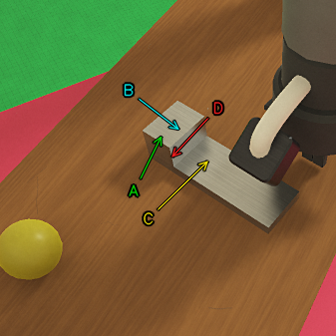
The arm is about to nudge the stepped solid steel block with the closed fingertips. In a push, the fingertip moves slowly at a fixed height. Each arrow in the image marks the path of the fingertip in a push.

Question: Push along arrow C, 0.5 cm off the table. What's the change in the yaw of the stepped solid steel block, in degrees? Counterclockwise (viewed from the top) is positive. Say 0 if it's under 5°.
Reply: 0
